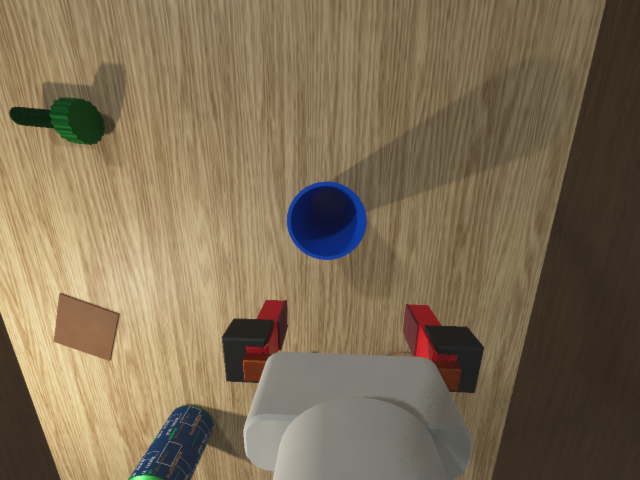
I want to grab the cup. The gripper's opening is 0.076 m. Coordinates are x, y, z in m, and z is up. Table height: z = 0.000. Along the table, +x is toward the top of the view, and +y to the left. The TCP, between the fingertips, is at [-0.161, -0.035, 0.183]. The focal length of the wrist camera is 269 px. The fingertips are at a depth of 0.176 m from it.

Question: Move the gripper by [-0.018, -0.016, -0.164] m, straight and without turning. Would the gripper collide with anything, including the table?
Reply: No.
